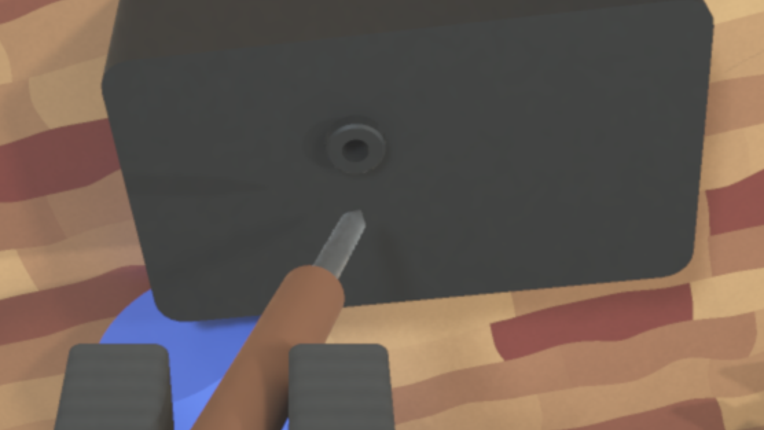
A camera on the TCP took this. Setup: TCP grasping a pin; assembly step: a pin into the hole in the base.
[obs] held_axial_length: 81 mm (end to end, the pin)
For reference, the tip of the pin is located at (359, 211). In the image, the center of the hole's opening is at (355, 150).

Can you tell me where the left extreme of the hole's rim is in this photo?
(341, 151)
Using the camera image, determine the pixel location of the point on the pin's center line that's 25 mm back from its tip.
(321, 279)
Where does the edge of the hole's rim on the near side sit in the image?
(354, 139)
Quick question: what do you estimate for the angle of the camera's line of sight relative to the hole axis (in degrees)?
35°
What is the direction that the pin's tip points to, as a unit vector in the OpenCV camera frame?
[0.24, -0.35, 0.91]
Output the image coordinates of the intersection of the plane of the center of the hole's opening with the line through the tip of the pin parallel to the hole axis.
(357, 184)
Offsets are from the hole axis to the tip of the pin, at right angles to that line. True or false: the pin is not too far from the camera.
False
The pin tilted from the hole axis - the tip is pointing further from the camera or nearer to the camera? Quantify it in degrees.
further, 18°
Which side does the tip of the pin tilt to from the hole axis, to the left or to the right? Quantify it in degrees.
right, 12°
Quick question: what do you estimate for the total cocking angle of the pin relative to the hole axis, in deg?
22°
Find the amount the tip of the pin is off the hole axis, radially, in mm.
6 mm
